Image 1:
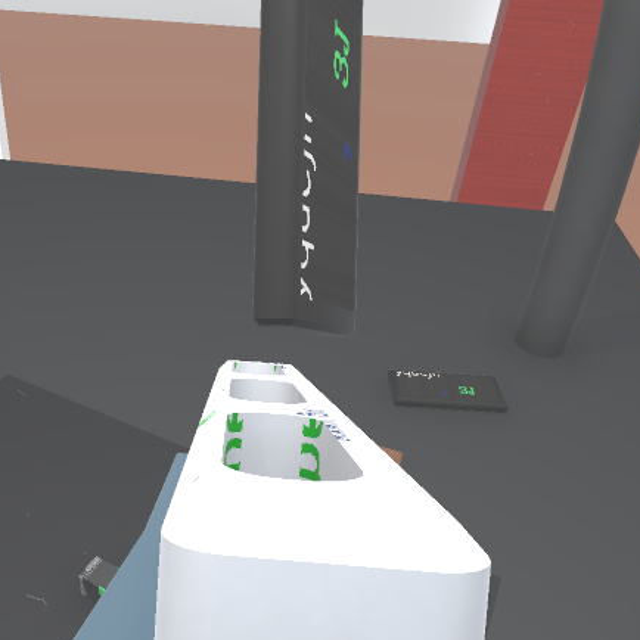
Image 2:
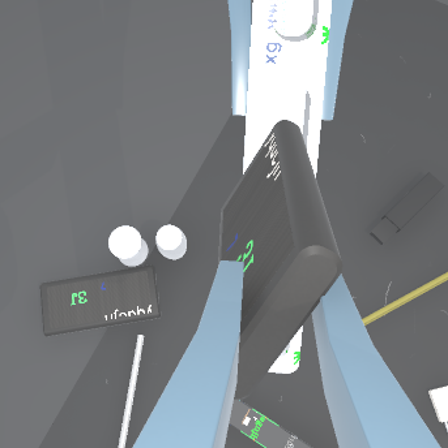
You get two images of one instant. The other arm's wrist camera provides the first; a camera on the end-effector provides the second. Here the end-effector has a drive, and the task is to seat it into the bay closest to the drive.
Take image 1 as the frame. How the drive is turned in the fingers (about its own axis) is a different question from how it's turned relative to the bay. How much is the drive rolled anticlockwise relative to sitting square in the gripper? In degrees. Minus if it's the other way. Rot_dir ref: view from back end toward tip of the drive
-28
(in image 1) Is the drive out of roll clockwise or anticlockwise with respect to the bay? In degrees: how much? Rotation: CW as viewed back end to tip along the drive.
Clockwise, 27°
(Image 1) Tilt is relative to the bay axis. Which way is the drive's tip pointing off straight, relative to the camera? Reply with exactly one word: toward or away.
toward
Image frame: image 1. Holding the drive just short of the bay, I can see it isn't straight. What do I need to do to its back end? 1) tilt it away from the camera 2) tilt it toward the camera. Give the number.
2
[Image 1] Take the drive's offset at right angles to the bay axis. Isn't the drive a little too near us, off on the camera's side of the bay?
No
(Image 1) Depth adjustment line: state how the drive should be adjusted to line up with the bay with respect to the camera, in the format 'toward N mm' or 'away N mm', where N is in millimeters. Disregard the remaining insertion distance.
toward 5.5 mm
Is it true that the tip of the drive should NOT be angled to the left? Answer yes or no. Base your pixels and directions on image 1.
no
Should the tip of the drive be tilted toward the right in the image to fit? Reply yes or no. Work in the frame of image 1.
no
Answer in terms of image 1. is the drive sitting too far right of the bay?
yes
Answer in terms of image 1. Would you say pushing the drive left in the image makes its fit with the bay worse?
No
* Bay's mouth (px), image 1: (264, 389)
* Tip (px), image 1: (307, 331)
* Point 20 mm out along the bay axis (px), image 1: (272, 280)
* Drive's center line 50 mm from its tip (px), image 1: (314, 71)
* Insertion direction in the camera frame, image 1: [-0.06, 1.00, 0.06]
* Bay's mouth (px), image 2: (285, 148)
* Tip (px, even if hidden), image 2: (259, 172)
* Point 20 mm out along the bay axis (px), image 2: (288, 165)
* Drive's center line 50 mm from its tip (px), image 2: (267, 252)
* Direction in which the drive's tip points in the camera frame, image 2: [0.08, -0.33, 0.94]
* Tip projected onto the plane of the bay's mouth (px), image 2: (259, 162)
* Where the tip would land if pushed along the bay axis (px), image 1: (303, 389)
